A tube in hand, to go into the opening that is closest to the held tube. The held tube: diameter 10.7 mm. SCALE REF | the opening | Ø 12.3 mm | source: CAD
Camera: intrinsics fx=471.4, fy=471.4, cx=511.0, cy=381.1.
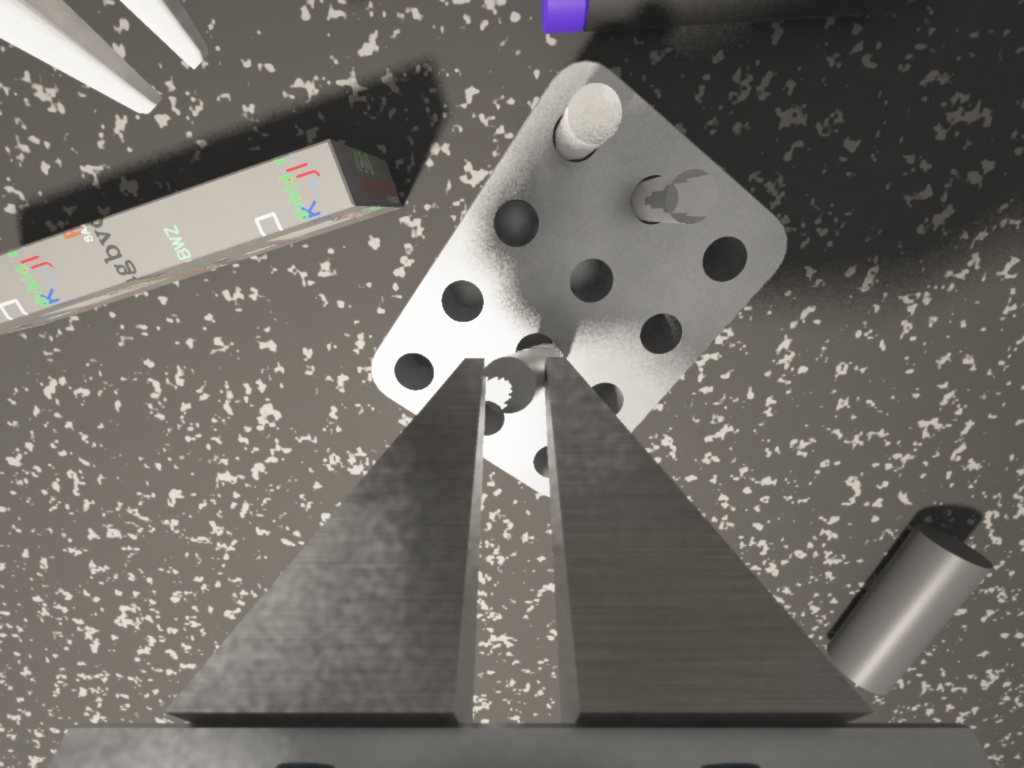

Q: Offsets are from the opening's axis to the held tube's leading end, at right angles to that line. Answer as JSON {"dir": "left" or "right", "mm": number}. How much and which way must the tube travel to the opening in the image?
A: {"dir": "left", "mm": 2.7}
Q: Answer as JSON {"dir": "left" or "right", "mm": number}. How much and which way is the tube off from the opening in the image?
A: {"dir": "right", "mm": 2.7}
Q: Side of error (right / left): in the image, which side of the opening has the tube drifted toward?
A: Right
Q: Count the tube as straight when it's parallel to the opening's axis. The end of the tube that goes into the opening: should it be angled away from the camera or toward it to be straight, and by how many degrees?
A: Toward the camera, 14°
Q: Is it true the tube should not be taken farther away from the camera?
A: Yes
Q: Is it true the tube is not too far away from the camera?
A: No
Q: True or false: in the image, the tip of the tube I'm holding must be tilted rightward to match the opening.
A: False
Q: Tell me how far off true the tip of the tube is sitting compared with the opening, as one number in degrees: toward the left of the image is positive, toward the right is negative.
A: -9°
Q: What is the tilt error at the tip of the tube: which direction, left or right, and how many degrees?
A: Right, 9°
